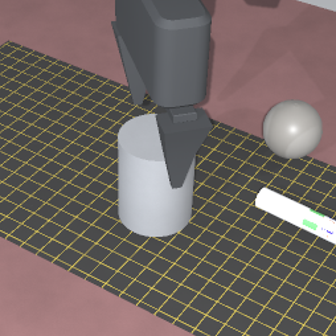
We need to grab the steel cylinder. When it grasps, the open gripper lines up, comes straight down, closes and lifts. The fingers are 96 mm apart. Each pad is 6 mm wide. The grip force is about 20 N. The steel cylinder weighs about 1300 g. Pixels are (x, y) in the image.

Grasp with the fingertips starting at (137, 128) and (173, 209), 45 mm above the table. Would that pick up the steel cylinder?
Yes.
